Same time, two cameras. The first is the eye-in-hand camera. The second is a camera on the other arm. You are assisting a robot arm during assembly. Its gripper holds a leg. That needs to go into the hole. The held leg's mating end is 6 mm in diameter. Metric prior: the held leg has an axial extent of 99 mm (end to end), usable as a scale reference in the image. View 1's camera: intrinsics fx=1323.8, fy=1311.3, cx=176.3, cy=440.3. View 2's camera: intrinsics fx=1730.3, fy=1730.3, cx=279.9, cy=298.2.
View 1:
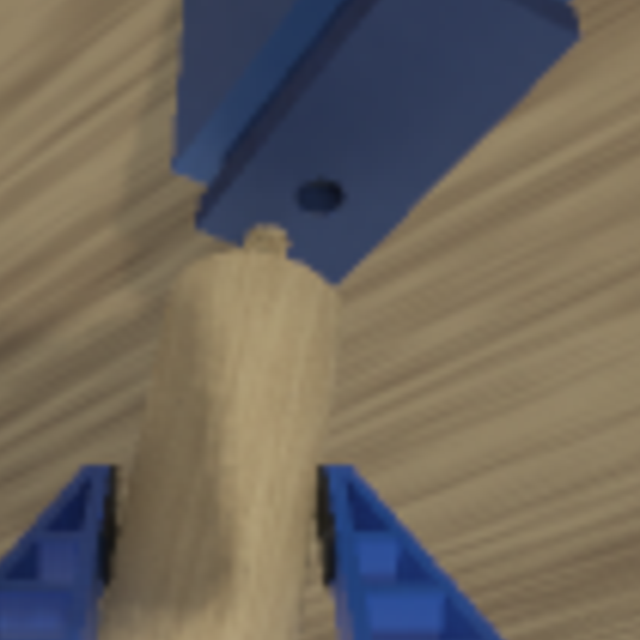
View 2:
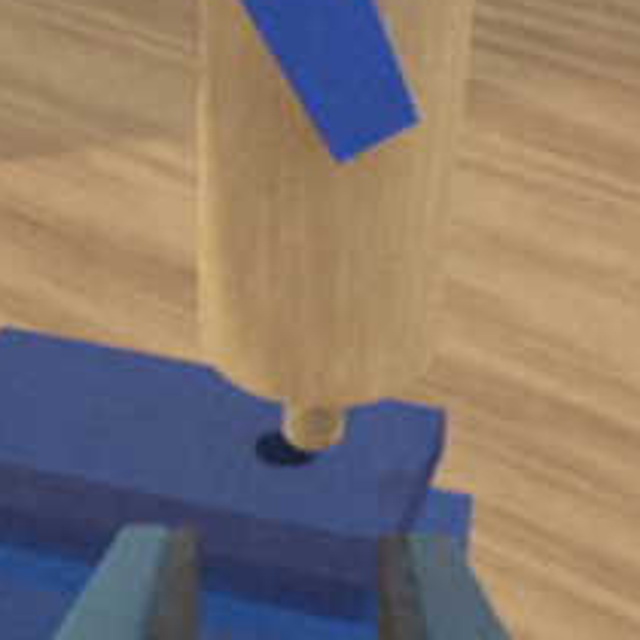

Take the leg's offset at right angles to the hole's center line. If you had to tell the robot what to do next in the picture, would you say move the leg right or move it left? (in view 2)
I'd say move it left.
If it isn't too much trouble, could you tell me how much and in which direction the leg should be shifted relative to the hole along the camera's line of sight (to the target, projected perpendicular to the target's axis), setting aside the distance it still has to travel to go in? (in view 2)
6.8 mm away from the camera
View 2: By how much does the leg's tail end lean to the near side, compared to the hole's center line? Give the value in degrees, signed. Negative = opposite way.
6
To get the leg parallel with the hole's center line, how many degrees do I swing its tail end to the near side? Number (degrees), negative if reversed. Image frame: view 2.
-6
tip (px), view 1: (267, 239)
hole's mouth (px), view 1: (320, 198)
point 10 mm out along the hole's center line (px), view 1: (320, 251)
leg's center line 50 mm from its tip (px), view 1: (213, 551)
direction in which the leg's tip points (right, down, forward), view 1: [0.16, -0.81, 0.56]
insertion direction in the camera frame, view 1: [0.05, -0.82, 0.57]
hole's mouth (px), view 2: (287, 447)
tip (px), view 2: (313, 431)
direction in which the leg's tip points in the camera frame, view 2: [-0.03, 0.79, 0.61]
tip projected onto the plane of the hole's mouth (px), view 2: (311, 487)
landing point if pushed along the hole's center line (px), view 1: (267, 203)
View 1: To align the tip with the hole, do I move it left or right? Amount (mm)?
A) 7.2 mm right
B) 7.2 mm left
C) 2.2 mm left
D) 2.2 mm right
A
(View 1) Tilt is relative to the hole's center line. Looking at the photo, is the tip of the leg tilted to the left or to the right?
To the right.
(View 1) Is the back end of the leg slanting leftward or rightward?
It slants leftward.
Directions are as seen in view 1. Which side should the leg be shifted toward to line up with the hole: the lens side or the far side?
the lens side
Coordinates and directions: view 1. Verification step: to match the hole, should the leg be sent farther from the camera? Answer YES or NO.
NO
